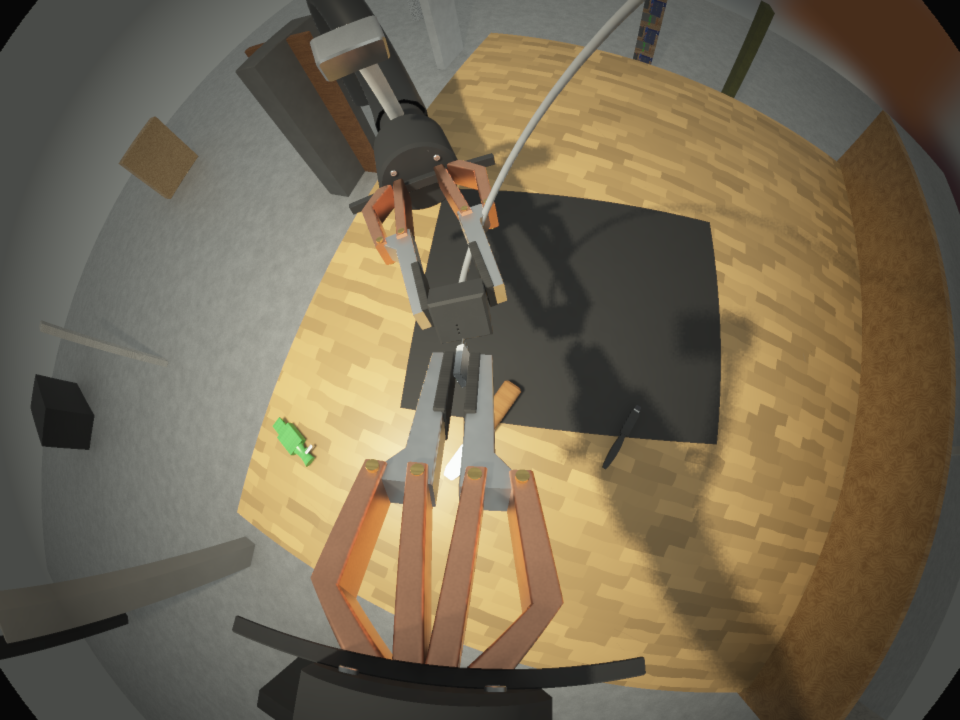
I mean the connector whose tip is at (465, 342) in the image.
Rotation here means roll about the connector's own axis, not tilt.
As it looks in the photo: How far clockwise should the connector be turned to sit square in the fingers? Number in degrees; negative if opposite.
26
